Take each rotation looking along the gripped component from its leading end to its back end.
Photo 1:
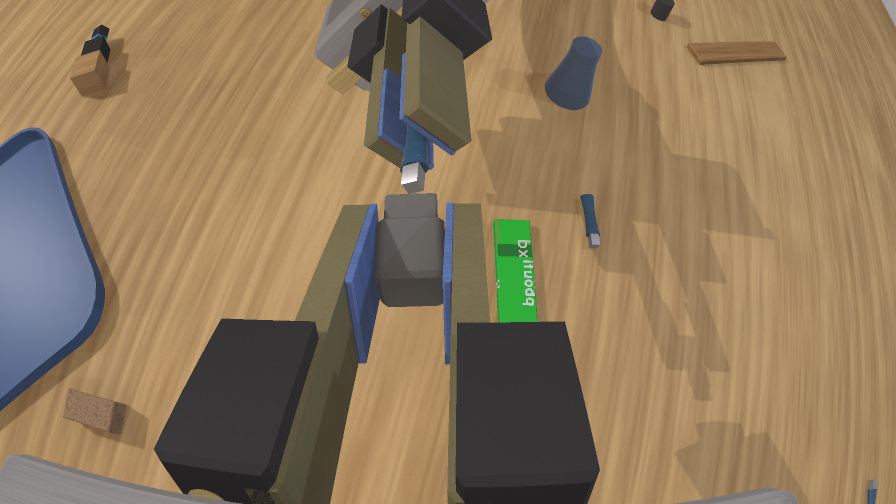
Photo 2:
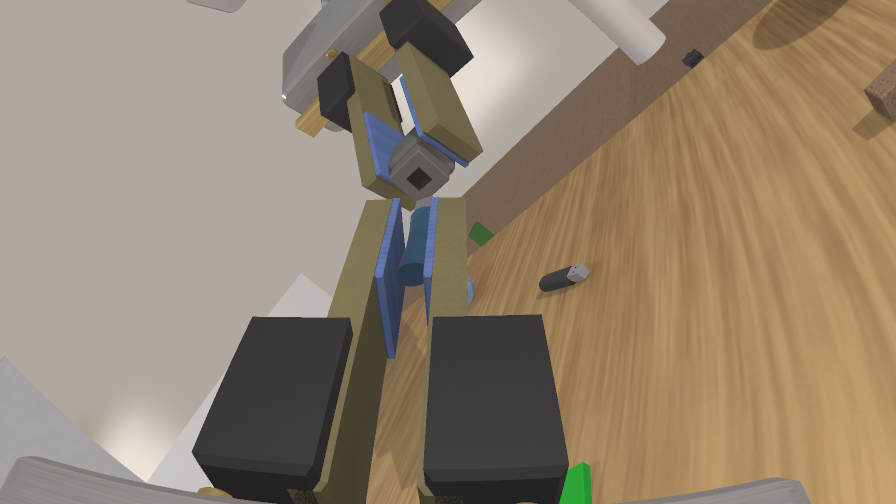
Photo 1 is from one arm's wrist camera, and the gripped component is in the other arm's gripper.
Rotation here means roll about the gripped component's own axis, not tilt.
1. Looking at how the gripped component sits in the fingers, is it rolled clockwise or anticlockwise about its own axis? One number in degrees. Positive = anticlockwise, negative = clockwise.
-22
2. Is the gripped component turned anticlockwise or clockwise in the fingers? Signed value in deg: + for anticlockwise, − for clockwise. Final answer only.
-22
